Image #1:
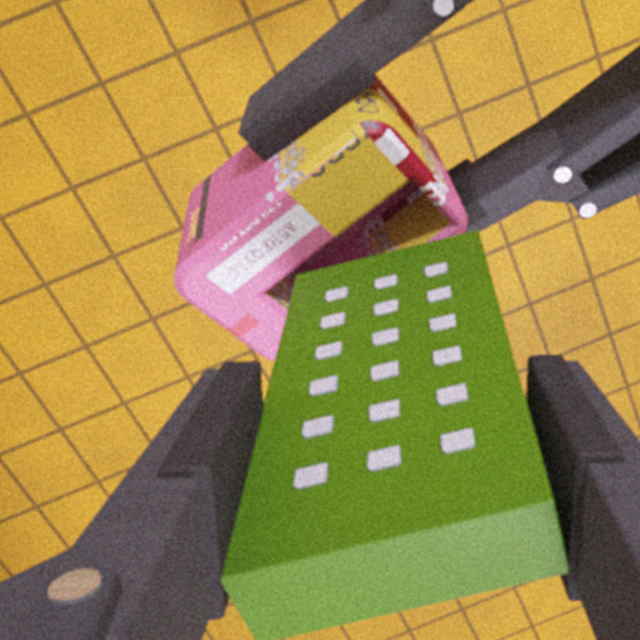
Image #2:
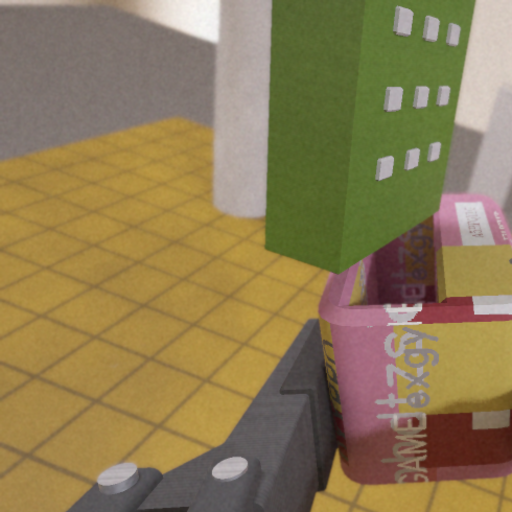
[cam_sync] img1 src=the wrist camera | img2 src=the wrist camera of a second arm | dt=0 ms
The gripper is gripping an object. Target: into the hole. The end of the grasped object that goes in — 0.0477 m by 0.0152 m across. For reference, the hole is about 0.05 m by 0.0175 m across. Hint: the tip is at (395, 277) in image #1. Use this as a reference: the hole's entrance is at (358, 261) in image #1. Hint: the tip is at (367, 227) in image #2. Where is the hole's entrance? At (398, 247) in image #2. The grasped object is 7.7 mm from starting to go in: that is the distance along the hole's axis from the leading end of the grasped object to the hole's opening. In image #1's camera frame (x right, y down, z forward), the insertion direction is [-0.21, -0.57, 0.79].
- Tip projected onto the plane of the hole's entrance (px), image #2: (370, 259)
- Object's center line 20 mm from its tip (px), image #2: (378, 135)
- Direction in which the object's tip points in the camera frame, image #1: [-0.08, -0.47, 0.88]
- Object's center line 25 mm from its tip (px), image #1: (395, 327)

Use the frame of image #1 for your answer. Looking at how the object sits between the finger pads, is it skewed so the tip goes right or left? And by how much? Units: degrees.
0°

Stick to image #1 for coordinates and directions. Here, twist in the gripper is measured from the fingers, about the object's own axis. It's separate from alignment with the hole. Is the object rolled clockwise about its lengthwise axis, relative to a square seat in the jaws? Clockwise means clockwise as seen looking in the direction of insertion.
No
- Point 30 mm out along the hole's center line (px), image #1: (371, 331)

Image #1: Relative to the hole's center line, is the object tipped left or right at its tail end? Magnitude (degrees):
7° left

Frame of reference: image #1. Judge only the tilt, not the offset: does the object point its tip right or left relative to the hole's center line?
Right
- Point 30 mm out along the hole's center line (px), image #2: (391, 116)
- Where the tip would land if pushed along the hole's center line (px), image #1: (391, 261)

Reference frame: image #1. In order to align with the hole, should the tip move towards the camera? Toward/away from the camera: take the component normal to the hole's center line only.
Yes

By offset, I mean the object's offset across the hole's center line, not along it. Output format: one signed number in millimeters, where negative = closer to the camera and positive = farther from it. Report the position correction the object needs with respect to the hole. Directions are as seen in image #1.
-2.3

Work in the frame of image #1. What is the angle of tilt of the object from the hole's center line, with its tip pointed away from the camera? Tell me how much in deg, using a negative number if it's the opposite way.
8

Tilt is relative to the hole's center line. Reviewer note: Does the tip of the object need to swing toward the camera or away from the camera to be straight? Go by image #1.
The tip needs to swing 8° toward the camera.

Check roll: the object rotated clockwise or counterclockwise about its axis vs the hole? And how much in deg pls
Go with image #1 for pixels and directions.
23° clockwise

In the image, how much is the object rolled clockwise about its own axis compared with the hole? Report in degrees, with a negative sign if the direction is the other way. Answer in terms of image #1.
23
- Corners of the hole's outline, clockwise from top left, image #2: (371, 211), (433, 210), (439, 299), (347, 302)
